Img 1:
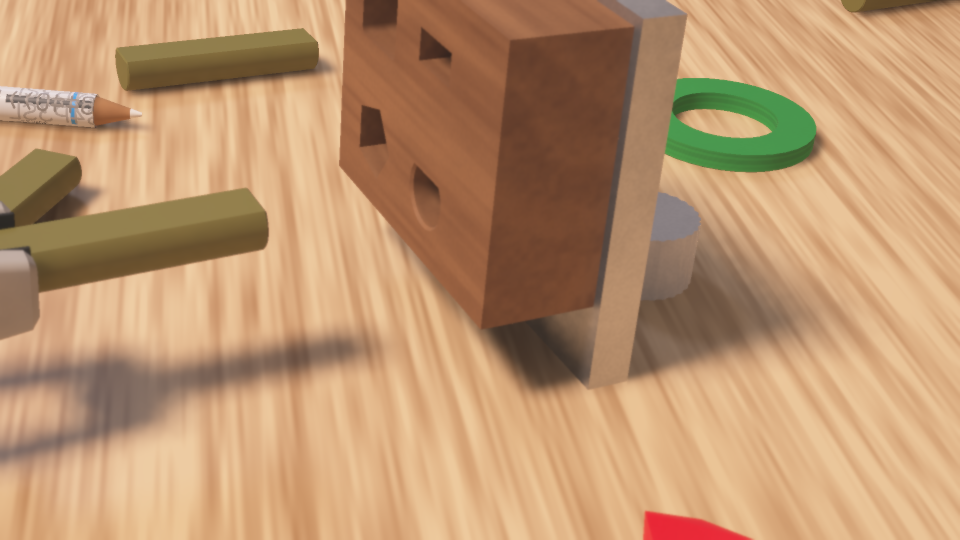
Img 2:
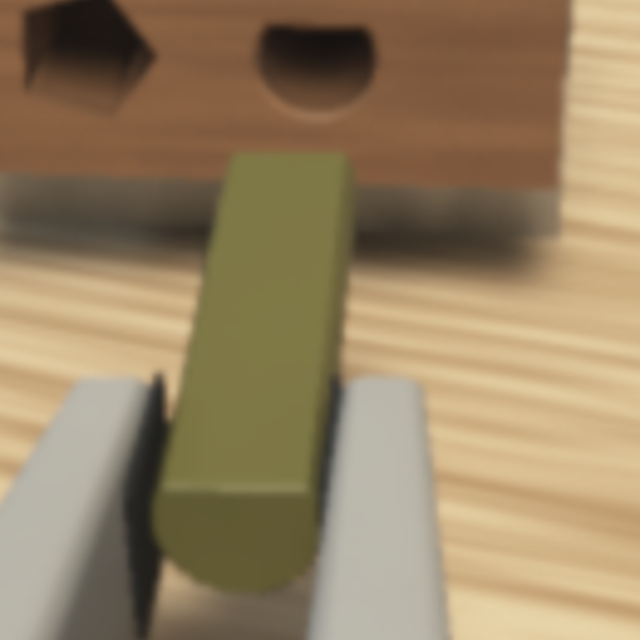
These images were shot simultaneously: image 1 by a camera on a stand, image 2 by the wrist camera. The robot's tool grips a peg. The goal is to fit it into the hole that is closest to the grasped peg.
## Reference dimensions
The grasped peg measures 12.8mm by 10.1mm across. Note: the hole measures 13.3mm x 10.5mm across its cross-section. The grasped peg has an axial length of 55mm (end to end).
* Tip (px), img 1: (258, 216)
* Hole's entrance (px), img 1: (424, 194)
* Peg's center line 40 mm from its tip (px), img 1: (41, 255)
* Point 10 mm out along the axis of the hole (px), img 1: (378, 202)
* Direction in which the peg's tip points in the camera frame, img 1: [0.89, -0.19, 0.41]
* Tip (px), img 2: (291, 185)
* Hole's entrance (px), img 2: (316, 61)
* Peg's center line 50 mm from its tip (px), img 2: (244, 488)
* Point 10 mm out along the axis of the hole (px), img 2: (310, 95)
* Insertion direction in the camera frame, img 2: [0.00, -0.43, 0.90]
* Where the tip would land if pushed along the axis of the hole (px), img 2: (314, 53)
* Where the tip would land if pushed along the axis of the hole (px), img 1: (424, 190)
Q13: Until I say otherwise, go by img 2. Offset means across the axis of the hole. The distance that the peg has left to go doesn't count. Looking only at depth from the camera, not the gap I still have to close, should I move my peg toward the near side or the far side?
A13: Toward the far side.
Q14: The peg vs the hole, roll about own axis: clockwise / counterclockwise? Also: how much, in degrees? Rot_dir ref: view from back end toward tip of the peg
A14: Counterclockwise, 2.1°
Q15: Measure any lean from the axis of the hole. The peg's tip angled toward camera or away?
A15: toward
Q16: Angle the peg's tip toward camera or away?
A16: away
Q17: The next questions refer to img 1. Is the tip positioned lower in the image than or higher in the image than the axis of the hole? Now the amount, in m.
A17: Higher, 0.0009 m
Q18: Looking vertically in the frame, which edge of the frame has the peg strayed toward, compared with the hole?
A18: The top edge
